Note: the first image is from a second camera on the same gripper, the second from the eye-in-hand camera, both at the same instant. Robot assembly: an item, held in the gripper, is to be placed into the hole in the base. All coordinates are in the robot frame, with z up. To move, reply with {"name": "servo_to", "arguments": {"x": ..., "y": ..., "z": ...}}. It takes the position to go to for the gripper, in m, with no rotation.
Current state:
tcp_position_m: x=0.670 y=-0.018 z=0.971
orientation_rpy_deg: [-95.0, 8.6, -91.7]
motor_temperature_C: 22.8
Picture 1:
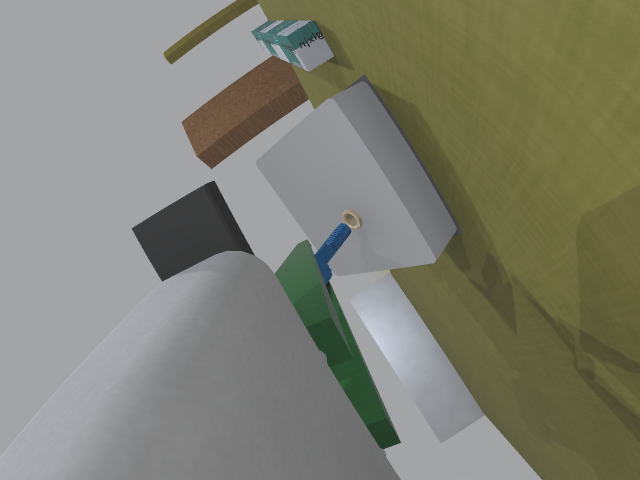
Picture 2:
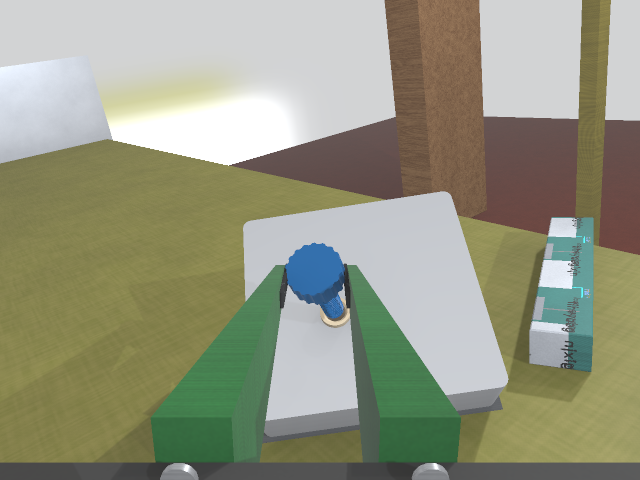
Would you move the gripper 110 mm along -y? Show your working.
Now at x=0.670 y=-0.018 z=0.971
Move by x=0.000 y=-0.110 z=0.000
x: 0.670 + 0.000 = 0.670
y: -0.018 - 0.110 = -0.128
z: 0.971 + 0.000 = 0.971
Answer: {"name": "servo_to", "arguments": {"x": 0.670, "y": -0.128, "z": 0.971}}
